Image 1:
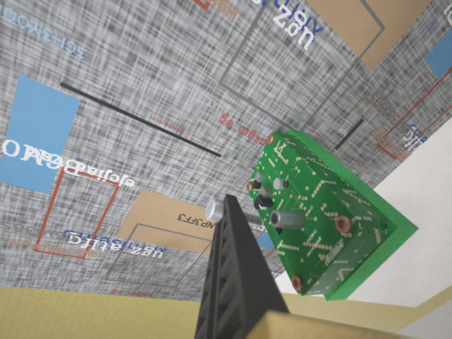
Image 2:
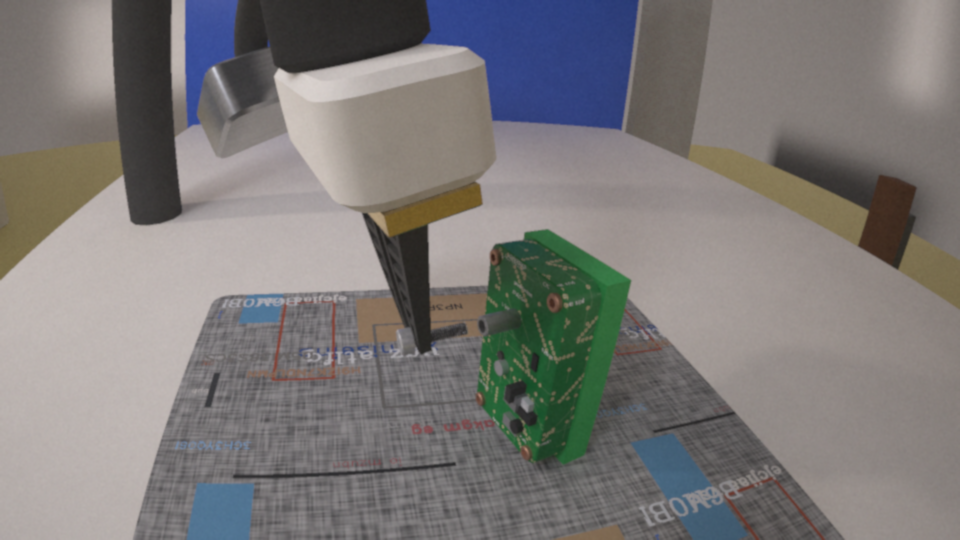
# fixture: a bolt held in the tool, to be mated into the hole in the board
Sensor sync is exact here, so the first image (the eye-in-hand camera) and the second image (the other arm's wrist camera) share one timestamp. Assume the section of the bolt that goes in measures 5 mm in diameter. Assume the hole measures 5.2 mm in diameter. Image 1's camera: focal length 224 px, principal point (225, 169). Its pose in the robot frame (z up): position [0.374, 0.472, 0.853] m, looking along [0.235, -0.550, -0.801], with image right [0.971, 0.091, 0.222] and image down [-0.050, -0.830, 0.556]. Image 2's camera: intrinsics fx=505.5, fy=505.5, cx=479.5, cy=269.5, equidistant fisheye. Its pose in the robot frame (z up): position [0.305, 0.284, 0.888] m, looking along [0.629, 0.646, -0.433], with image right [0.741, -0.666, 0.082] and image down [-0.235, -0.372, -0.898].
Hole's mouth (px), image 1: (274, 218)
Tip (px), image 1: (260, 222)
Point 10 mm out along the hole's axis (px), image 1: (255, 217)
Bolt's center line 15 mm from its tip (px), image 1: (230, 214)
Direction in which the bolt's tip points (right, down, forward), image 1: [0.89, 0.32, 0.33]
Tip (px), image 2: (465, 328)
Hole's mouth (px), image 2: (481, 326)
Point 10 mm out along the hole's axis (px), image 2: (458, 331)
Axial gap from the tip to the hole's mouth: 8 mm
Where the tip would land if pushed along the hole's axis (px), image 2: (484, 324)
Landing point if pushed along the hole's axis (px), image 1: (274, 223)
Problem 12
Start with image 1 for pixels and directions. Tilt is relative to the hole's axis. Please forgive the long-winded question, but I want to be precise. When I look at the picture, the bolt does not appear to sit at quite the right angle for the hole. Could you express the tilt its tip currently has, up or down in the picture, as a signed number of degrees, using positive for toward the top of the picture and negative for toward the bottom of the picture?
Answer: -11.0°
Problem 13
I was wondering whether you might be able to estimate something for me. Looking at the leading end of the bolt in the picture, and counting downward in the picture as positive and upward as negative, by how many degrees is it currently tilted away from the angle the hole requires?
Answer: +11.0°
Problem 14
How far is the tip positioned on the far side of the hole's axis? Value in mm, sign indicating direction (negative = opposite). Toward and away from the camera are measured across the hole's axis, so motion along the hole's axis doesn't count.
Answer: 0
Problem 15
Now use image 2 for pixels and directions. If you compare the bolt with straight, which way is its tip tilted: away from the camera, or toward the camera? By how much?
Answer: Toward the camera, 11.2 degrees
